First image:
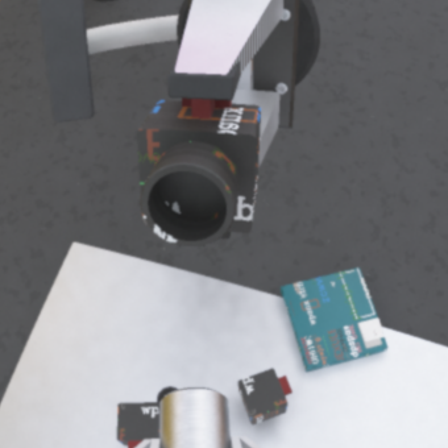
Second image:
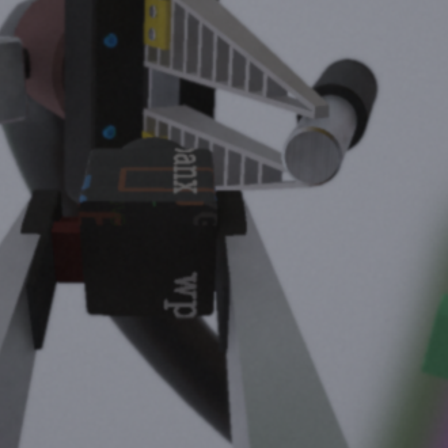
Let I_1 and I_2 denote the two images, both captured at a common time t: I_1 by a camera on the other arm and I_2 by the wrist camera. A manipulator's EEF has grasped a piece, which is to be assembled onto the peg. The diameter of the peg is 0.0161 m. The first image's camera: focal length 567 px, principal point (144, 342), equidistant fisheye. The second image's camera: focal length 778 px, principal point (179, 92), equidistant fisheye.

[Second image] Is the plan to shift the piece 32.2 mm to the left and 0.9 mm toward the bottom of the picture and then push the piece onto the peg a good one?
No. That move goes the wrong way. Tilt the piece's tail end 17° to the left and 12° toward the top of the picture, pivoting on its leading end. Shift the piece 32.2 mm to the right and 0.9 mm toward the bottom of the picture. Then slide it straight on.
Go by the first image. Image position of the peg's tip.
(194, 400)
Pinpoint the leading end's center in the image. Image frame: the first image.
(186, 207)
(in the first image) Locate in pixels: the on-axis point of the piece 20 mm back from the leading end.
(200, 169)
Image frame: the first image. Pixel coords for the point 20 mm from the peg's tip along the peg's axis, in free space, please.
(191, 327)
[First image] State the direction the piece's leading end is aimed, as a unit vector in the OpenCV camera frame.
[-0.23, 0.66, -0.71]
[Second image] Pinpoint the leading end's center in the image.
(153, 176)
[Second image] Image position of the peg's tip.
(311, 157)
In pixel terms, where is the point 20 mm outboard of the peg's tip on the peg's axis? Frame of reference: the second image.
(299, 179)
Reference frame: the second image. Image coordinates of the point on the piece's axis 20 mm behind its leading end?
(151, 222)
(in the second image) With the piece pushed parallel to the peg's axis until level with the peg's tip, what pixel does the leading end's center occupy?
(191, 145)
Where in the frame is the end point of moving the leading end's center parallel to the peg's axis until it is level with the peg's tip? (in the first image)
(192, 327)
